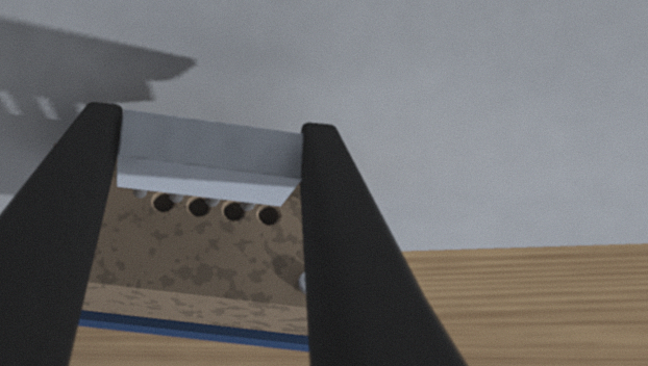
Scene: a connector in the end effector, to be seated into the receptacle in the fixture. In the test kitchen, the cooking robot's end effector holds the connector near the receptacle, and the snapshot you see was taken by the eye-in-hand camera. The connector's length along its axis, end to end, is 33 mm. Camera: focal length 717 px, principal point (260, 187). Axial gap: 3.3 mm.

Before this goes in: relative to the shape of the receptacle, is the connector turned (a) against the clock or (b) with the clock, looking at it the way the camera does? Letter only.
a
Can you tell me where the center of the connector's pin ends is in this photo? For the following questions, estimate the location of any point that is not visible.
(194, 197)
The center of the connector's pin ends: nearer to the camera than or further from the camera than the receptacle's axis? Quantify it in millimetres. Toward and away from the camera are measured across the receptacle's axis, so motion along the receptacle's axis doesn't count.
0.6 mm further
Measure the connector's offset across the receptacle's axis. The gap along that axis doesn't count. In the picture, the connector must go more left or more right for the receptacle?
More right
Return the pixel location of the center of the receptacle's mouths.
(216, 208)
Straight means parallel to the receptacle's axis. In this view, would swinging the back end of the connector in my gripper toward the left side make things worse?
No
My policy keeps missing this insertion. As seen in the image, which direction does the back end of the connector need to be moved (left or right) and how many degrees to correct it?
Left, 5.5 degrees
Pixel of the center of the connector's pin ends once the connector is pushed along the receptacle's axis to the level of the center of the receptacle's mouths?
(193, 203)
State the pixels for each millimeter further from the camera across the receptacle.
4.0
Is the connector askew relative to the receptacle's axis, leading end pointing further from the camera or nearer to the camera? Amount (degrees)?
7.5 degrees further
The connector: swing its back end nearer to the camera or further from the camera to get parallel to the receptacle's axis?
further
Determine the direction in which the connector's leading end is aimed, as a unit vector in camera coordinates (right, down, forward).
[-0.19, 0.30, 0.93]
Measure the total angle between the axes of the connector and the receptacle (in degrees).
9.3
